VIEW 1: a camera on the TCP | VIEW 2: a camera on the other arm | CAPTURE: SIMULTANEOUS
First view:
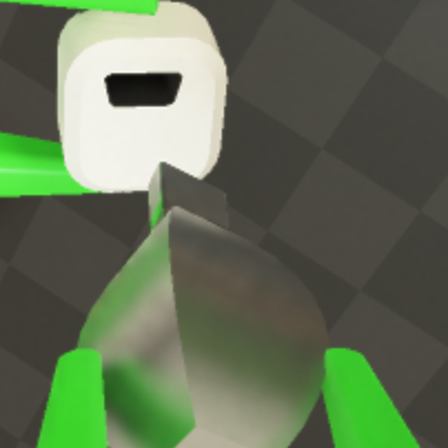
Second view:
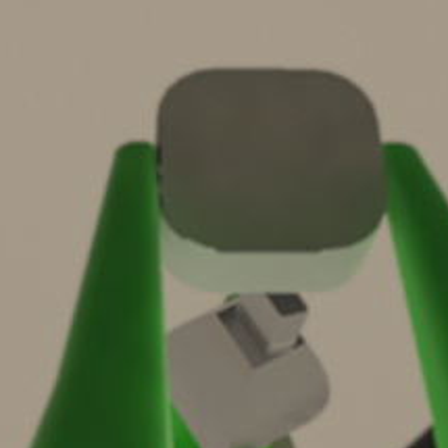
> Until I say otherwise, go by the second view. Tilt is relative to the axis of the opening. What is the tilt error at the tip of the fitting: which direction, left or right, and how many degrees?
Right, 3°
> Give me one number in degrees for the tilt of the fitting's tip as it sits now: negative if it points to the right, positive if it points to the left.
-3°
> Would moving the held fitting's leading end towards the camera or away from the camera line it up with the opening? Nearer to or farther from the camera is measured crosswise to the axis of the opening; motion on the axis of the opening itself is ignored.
towards
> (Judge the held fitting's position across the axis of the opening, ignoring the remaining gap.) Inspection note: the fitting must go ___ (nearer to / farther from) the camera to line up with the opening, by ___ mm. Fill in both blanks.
Nearer to, 1.8 mm
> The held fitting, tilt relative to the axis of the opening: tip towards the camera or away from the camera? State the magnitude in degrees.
away, 7 deg
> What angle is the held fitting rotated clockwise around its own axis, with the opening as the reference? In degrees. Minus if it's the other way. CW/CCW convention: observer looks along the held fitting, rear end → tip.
+30
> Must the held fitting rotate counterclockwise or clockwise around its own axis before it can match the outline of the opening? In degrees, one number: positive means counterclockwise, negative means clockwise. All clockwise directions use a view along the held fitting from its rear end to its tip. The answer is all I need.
+30
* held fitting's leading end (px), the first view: [184, 187]
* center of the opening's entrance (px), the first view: [142, 89]
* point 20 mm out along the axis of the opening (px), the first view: [161, 153]
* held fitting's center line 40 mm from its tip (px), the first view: [202, 383]
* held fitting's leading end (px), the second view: [277, 288]
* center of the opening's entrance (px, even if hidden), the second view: [305, 216]
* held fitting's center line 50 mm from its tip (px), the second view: [224, 414]
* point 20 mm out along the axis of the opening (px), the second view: [287, 275]
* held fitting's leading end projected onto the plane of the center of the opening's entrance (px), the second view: [303, 204]
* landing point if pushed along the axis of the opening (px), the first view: [154, 90]
